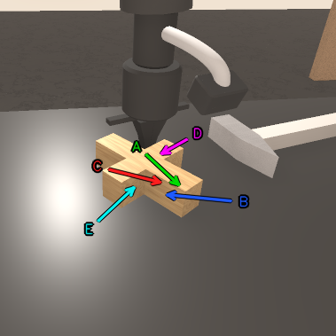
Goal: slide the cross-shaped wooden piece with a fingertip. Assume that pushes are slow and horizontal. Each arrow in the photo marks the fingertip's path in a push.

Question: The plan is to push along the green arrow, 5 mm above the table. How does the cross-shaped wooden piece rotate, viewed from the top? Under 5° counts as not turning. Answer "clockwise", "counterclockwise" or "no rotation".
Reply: clockwise
